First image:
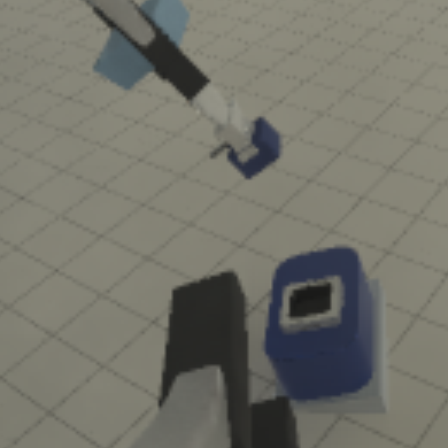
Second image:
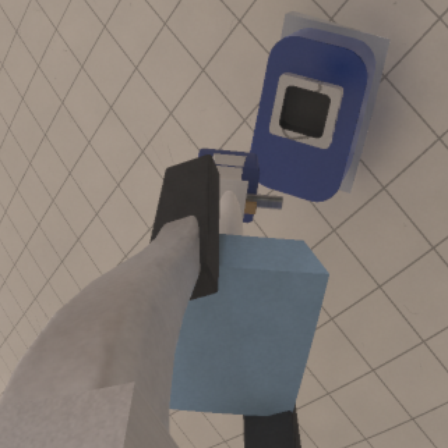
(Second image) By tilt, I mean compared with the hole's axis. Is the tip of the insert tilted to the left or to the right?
The tip is tilted to the left.

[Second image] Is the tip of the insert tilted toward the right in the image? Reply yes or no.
no

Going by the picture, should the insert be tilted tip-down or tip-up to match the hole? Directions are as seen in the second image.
tip-down

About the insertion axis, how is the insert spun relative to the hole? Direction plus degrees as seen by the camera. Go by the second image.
CCW 3°

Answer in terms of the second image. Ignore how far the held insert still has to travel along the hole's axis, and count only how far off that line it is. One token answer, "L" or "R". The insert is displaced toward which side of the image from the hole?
L

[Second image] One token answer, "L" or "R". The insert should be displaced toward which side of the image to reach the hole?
R

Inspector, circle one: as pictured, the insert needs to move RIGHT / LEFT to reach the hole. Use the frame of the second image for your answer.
Right

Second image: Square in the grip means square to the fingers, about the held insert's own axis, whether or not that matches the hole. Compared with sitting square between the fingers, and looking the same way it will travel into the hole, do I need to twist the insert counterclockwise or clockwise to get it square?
counterclockwise
